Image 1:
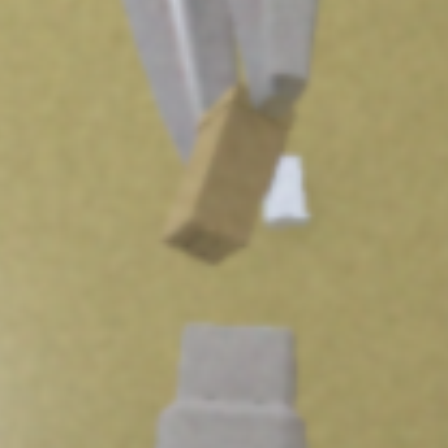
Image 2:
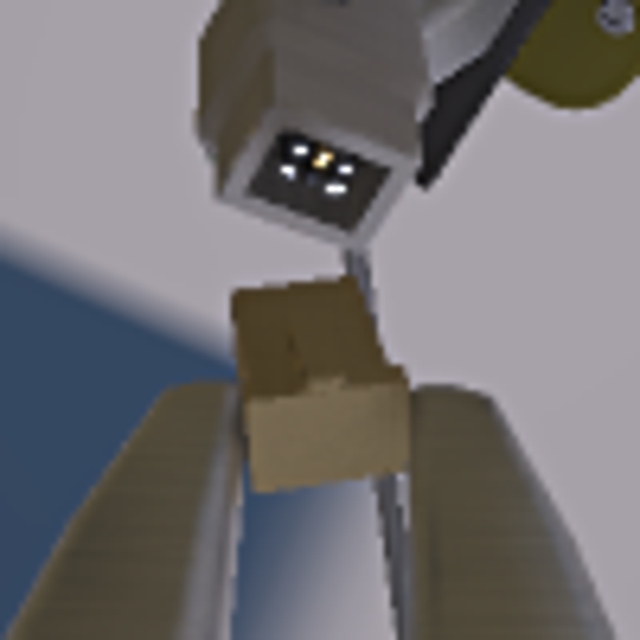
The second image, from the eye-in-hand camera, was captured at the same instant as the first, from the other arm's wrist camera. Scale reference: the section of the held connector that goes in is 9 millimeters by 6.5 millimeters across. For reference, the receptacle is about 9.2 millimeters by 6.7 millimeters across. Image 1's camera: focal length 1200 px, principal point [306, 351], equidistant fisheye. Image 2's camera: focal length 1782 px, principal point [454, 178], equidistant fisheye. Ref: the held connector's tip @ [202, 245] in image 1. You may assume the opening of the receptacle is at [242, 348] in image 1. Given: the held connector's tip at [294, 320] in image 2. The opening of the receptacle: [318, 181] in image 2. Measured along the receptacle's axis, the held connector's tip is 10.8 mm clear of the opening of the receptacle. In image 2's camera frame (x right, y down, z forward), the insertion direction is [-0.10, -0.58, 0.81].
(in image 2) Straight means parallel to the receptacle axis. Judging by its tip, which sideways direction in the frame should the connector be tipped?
Right
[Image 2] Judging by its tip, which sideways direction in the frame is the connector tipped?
Left
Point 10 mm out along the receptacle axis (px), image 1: [249, 254]
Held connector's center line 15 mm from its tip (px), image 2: [328, 432]
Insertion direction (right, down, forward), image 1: [-0.05, 0.94, -0.34]
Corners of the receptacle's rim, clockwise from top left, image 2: [282, 125], [393, 169], [352, 234], [243, 193]
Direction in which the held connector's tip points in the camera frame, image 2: [-0.22, -0.41, 0.89]
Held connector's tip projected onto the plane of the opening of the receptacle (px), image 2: [290, 228]
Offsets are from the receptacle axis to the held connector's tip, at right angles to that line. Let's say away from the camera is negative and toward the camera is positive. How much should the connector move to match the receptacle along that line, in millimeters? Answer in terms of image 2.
+4.3 mm
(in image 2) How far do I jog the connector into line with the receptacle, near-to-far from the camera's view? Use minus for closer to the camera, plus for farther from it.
-4.3 mm
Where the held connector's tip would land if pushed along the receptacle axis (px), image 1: [193, 346]
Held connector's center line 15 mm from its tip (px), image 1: [245, 119]
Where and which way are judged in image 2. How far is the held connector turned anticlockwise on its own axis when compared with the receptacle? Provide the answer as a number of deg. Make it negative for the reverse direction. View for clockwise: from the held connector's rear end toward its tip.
+29
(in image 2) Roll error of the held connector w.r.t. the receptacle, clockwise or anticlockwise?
Anticlockwise
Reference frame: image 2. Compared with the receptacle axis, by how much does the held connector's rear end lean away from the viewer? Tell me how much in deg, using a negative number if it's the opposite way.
-11
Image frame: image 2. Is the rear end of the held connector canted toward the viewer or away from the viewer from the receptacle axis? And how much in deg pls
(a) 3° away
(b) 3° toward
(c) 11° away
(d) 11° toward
d
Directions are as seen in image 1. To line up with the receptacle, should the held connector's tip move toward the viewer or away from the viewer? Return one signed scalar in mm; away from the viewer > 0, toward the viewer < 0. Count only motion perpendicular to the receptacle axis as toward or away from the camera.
-0.5
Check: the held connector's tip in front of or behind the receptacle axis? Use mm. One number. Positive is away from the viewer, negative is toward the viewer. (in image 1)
+0.5
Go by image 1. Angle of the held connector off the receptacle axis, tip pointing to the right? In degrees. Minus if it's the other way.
-13
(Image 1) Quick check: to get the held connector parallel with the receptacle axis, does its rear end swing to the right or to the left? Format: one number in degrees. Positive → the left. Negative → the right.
+13
